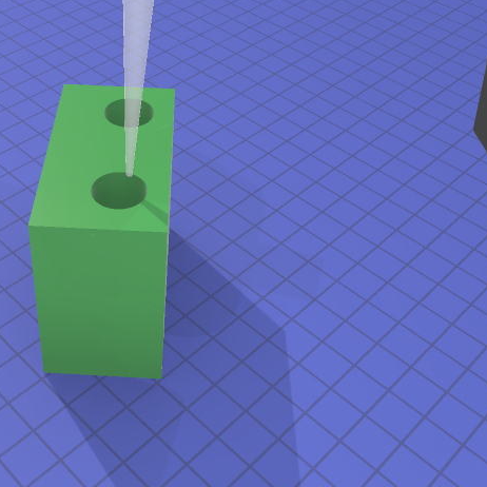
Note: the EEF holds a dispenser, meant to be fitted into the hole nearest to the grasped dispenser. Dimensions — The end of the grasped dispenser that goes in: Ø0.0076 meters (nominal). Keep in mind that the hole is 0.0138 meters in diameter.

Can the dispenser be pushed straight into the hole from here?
No. Tilt the dispenser's tail end 3° left and 9° toward the camera, pivoting on its leading end. Move the dispenser 2.4 mm left. Then guide it straight in.

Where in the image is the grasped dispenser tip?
(129, 175)

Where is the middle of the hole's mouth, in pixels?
(119, 190)

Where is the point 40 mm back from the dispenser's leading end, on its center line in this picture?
(137, 17)

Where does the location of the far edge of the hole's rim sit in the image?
(119, 172)

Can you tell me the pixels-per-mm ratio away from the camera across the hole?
2.7

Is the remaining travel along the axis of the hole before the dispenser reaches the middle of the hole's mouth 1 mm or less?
no

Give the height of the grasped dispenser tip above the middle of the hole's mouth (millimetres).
4.3 mm

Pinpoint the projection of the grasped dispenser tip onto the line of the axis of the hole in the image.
(118, 176)

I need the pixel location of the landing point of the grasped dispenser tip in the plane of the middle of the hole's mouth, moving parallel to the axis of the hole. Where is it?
(129, 188)
